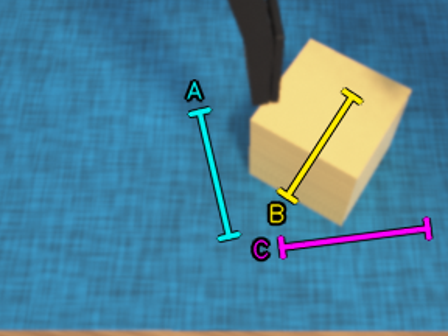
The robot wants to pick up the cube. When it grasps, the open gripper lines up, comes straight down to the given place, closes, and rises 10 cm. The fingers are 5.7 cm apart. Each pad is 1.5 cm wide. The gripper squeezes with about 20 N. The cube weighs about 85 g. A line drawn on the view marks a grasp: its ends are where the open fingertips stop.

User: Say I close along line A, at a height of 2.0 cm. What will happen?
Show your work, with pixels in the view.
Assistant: Open fingertips: [199, 112] and [229, 236]
Way in: clear.
Between the pads: nothing. They close 0.9 cm to the side of it.
Answer: The fingers miss it, and close on air.
